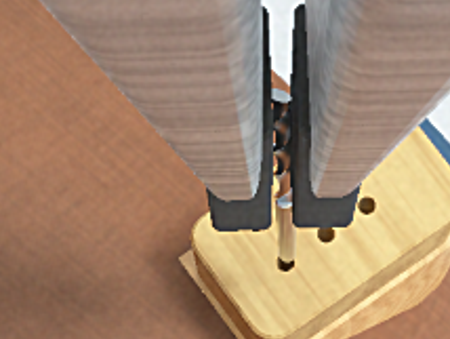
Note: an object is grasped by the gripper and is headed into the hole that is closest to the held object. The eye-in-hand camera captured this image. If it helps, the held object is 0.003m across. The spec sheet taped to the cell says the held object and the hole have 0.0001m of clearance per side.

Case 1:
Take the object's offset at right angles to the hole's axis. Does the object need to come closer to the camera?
No.
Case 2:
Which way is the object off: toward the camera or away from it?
Toward the camera, 2 mm.
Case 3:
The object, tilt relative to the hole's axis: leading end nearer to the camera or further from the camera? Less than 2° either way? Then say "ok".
ok
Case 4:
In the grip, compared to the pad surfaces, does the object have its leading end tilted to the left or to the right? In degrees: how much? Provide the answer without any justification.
right, 2°
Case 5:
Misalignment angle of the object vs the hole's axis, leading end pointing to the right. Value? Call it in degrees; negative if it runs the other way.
2
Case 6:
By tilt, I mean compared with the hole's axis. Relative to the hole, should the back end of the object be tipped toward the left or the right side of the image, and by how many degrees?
Toward the right side, 2 degrees
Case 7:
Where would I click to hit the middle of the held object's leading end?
(287, 253)
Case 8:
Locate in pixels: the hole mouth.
(285, 262)
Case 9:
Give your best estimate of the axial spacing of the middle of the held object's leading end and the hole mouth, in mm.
12 mm
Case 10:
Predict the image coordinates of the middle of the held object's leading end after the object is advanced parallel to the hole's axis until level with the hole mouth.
(286, 275)
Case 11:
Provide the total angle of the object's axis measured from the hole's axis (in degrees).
2°
